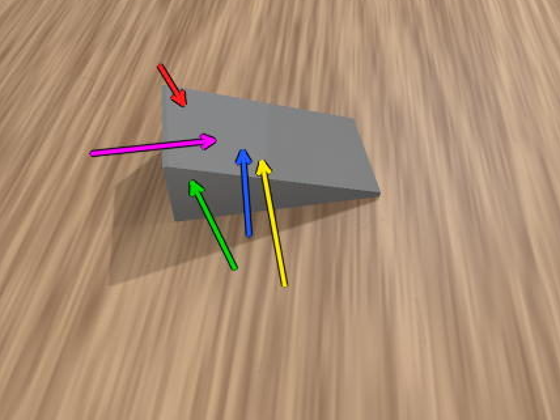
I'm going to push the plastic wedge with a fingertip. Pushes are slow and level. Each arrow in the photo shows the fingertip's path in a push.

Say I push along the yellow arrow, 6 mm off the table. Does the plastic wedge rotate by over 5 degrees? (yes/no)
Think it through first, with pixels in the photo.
The push goes from [284, 285] to [262, 162].
In the photo, it goes mostly up.
The center of mass is at [243, 153]. Projected to the push's height, it's at [243, 162].
The push's line passes right of the center of mass.
Pushing up, right of the center of mass, turns it counterclockwise.
Answer: yes
